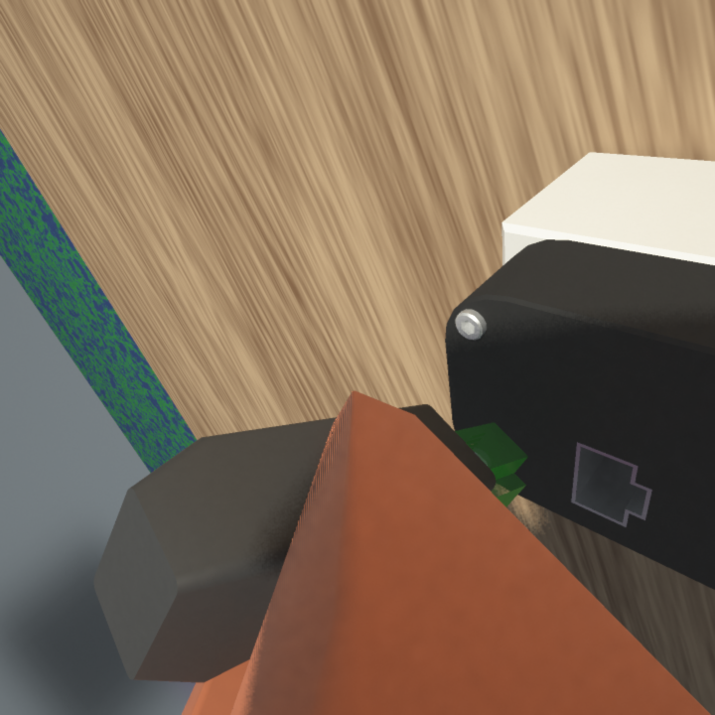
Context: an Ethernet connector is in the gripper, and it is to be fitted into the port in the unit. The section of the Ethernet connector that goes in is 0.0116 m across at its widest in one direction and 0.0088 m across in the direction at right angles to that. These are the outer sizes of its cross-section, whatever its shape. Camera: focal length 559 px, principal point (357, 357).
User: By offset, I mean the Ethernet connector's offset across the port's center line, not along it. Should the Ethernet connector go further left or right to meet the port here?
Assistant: right

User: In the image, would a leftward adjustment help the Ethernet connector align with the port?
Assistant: No

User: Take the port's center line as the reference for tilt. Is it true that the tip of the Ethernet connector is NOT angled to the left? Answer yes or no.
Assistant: yes

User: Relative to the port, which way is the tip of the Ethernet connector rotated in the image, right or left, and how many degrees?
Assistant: Right, 14 degrees

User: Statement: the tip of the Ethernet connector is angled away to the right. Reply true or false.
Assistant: true

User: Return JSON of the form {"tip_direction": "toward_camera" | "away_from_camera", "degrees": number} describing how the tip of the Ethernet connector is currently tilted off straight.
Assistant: {"tip_direction": "away_from_camera", "degrees": 28}

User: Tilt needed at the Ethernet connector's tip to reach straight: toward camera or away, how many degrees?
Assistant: Toward, 28°

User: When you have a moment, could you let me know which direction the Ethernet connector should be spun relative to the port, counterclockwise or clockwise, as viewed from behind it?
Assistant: Counterclockwise
